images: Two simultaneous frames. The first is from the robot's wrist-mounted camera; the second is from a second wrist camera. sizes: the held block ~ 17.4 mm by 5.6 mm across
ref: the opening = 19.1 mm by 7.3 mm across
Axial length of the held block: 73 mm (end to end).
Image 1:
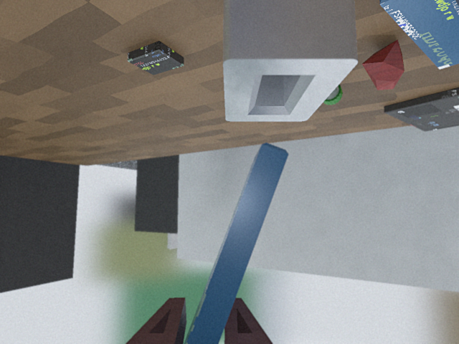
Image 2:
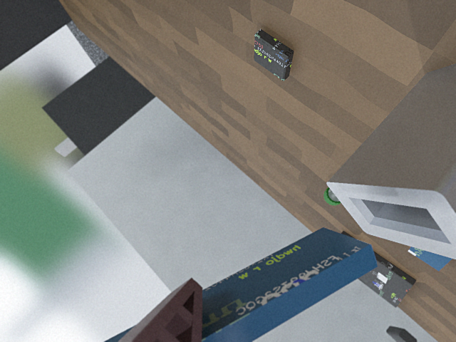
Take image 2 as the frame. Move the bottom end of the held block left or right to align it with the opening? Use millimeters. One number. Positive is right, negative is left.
4

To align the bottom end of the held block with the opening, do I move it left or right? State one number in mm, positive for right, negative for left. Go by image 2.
4

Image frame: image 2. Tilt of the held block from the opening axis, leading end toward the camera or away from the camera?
away

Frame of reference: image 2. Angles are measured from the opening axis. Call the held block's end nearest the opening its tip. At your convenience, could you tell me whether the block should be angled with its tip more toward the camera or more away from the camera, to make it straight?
Toward

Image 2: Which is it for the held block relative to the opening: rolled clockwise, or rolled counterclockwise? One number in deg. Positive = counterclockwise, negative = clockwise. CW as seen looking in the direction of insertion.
0.0

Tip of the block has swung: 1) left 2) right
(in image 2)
2

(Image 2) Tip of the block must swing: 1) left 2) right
1

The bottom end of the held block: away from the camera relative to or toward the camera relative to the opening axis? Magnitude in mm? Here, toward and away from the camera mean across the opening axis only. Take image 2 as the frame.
away, 4 mm
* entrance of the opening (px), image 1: [275, 98]
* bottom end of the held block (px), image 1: [270, 152]
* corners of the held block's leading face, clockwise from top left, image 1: [266, 142], [285, 149], [274, 160], [258, 154]
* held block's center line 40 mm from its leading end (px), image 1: [205, 325]
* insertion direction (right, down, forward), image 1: [0.00, -0.99, 0.12]
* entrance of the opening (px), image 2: [393, 217]
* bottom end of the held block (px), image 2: [349, 243]
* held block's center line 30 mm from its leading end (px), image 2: [244, 301]
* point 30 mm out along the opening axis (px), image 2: [314, 315]
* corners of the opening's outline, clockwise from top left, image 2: [356, 202], [422, 213], [439, 237], [370, 221]
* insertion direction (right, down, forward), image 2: [0.70, -0.68, 0.21]
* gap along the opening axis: 11 mm
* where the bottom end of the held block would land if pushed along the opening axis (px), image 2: [375, 213]
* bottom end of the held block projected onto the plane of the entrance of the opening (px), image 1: [269, 106]
